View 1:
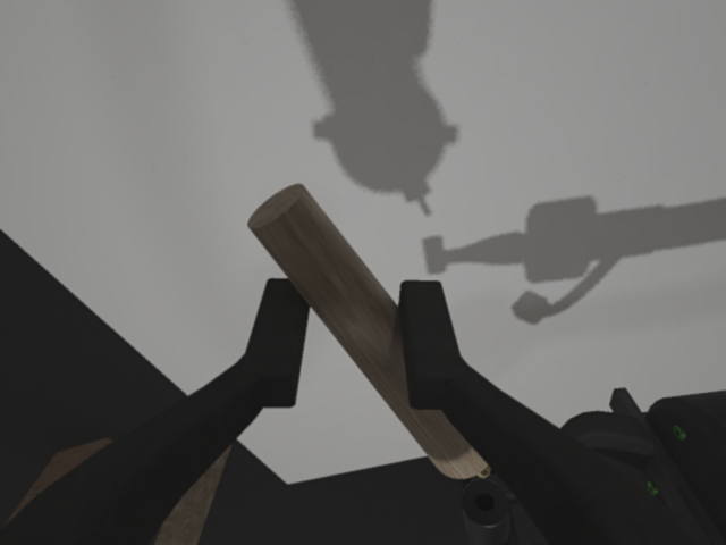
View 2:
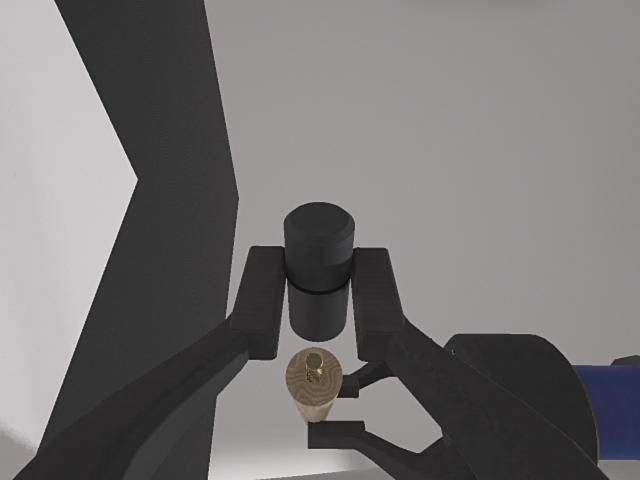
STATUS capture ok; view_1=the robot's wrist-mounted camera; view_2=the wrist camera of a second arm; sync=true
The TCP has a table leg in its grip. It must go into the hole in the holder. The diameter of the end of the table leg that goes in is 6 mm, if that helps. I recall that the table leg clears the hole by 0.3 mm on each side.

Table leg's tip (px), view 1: [482, 469]
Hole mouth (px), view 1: [484, 501]
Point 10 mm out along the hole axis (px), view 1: [483, 488]
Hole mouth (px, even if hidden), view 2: [317, 319]
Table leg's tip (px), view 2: [314, 361]
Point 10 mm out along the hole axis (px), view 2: [317, 339]
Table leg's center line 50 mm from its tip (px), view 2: [314, 393]
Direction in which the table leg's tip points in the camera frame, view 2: [0.01, -0.57, -0.82]
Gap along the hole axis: 21.1 mm
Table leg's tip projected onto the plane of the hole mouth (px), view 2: [314, 320]
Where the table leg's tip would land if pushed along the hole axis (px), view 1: [485, 498]
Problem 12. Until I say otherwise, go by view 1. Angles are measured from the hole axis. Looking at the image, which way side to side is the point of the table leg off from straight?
Right
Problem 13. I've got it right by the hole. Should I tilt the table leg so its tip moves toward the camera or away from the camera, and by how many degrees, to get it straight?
Tip toward the camera, 2°
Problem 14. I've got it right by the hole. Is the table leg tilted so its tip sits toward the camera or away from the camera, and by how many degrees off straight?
Tip away from the camera, 2°
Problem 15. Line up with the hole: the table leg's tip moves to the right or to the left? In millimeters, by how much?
Left, 0.5 mm
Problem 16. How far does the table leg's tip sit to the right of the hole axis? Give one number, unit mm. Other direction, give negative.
0.5
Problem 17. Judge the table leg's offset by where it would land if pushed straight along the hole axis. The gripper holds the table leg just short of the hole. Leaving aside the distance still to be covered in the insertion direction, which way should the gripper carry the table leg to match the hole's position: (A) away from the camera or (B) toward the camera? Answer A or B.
B
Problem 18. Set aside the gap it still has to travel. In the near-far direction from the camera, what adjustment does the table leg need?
Move it nearer the camera.
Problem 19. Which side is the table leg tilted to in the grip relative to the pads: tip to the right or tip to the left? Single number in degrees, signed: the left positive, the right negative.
-31
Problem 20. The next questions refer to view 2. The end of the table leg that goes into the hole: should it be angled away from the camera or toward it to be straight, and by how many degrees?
Away from the camera, 17°
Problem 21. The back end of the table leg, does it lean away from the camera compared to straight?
Yes
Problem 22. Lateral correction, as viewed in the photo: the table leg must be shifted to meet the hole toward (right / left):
Right
